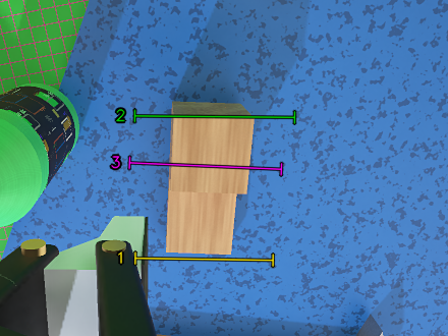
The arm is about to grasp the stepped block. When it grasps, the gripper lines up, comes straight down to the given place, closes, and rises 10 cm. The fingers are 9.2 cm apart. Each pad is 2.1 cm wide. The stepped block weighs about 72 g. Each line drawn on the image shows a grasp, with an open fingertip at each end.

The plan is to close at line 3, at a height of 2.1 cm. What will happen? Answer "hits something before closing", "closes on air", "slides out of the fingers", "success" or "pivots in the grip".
success
